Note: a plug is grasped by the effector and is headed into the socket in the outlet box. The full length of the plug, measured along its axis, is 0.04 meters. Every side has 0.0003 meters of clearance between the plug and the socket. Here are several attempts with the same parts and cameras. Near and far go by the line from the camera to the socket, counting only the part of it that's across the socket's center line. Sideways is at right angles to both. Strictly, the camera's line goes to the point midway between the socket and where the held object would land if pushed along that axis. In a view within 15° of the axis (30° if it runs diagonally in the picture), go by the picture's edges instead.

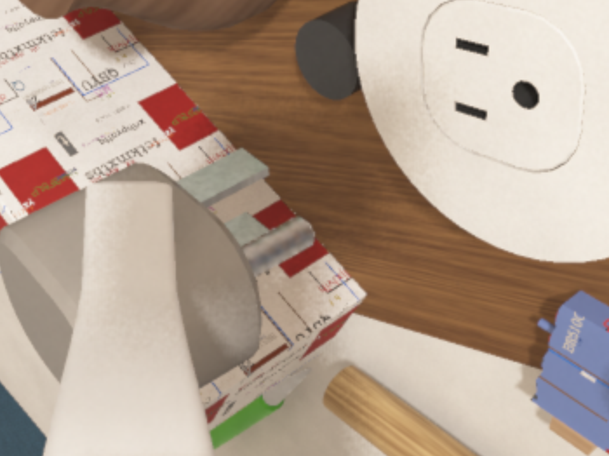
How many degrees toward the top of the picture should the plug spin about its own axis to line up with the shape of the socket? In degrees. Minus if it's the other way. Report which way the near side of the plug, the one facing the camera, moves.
+8
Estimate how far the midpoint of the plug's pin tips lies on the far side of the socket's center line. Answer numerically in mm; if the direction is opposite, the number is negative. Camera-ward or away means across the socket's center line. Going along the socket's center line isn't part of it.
-2.4
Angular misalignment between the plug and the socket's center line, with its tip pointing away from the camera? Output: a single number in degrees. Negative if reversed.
-5
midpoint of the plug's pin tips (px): (280, 209)
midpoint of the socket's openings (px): (495, 86)
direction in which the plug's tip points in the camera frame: [0.84, -0.43, 0.34]

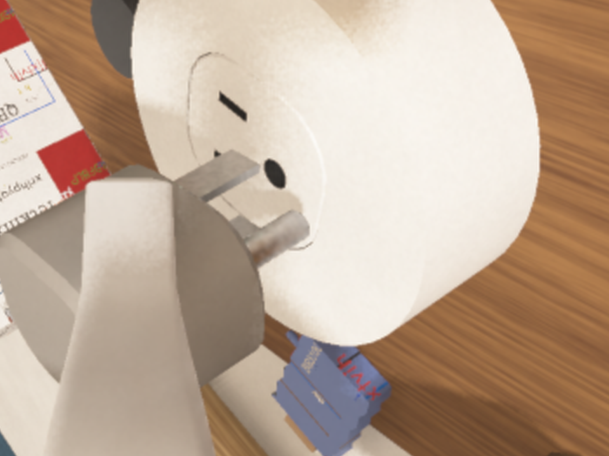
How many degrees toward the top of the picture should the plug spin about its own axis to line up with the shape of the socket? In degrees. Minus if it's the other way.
-14
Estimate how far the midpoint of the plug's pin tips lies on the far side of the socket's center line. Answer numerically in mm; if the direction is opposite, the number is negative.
-7.8
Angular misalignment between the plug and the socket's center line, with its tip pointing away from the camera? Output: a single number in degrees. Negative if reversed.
0
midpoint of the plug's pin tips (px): (273, 206)
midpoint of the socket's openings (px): (250, 153)
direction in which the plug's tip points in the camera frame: [0.81, -0.45, 0.39]

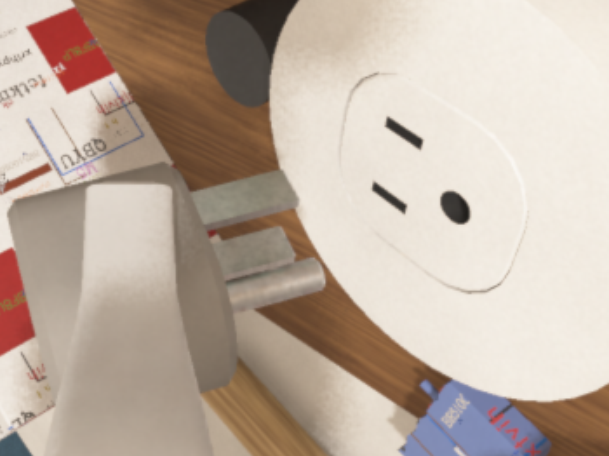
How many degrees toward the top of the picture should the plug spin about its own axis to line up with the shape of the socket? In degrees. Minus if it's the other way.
+3
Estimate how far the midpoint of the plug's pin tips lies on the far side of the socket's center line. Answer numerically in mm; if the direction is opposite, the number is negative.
+6.6
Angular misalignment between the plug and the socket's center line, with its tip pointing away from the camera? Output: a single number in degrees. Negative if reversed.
-16
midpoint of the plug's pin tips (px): (303, 241)
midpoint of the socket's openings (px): (422, 185)
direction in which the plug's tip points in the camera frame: [0.96, -0.25, 0.10]

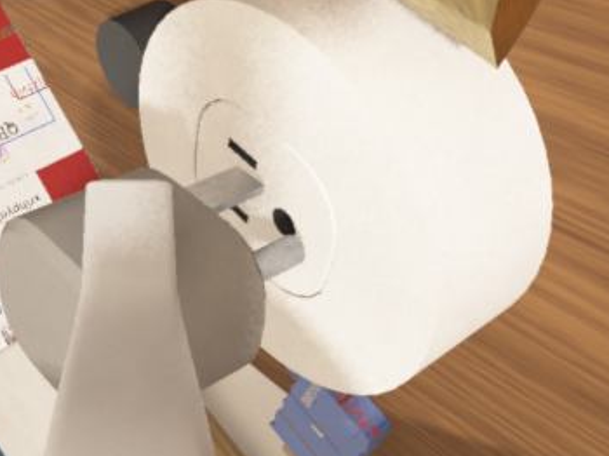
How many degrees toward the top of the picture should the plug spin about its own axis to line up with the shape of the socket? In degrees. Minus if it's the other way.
-7
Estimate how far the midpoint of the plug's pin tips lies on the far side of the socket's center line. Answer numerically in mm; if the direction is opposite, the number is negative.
-4.1
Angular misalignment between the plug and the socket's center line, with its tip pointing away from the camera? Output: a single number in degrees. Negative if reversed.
+7
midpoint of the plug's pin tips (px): (269, 228)
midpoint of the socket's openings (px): (259, 200)
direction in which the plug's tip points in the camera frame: [0.80, -0.33, 0.50]

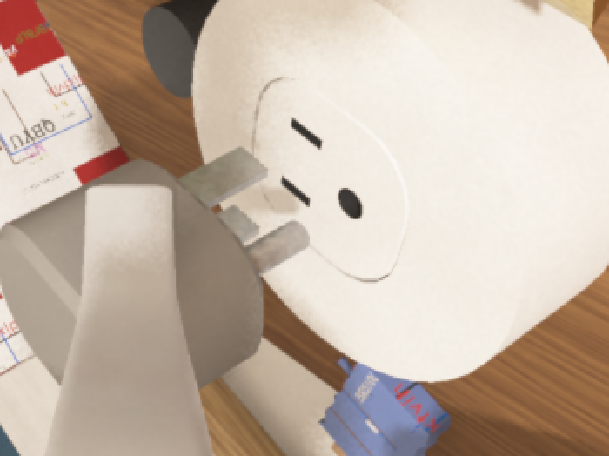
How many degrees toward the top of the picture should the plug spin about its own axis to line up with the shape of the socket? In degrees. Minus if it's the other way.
0
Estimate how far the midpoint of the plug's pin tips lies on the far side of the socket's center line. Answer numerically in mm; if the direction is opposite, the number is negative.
0.0
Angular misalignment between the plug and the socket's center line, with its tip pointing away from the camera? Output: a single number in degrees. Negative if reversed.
0
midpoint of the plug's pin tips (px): (274, 209)
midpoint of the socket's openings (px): (323, 181)
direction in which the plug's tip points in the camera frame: [0.81, -0.43, 0.40]

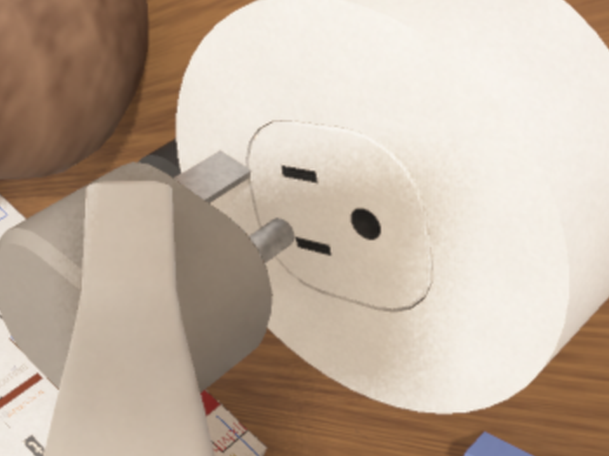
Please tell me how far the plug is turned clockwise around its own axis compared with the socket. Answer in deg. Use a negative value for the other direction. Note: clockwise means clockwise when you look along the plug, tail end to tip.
+25
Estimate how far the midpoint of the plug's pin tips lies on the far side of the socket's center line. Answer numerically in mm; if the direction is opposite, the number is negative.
+8.9
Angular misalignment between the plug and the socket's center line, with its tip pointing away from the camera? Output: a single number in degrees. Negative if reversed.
+3
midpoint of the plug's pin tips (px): (254, 210)
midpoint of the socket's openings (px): (333, 216)
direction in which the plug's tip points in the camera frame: [0.71, -0.43, 0.56]

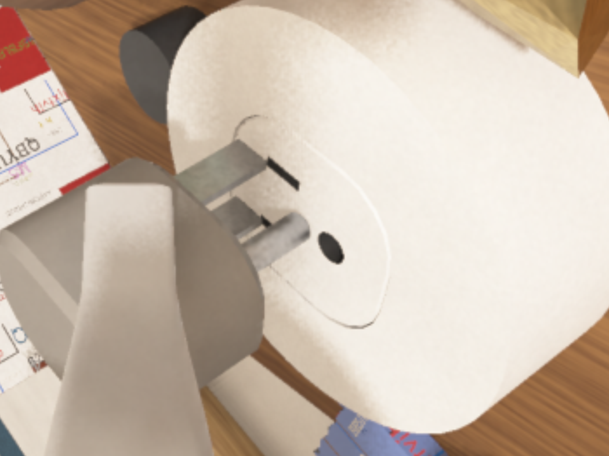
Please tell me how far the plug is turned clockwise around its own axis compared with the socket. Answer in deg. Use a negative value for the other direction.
0
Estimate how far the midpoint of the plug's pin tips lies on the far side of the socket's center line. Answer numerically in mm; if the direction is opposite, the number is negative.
+2.8
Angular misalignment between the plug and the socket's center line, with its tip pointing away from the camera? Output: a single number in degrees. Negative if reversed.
-1
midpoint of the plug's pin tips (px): (274, 201)
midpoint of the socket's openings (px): (302, 223)
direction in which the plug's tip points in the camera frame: [0.81, -0.47, 0.36]

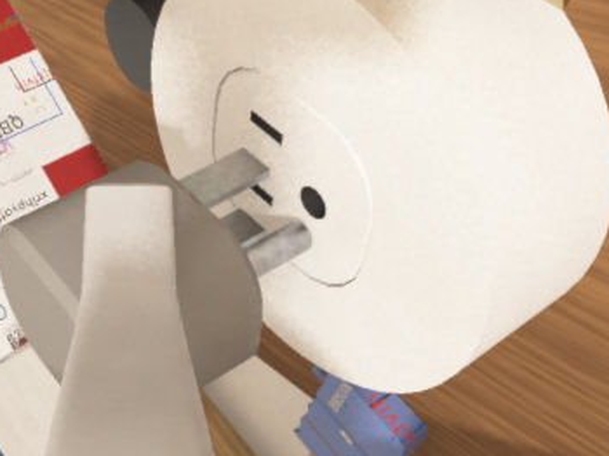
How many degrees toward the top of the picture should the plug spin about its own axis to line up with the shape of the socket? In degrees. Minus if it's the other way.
-3
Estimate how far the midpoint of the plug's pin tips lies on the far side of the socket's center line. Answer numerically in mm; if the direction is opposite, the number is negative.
+5.3
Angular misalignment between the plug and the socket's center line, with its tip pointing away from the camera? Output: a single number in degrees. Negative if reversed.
-2
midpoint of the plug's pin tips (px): (277, 211)
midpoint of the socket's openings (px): (285, 179)
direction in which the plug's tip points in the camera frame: [0.83, -0.42, 0.37]
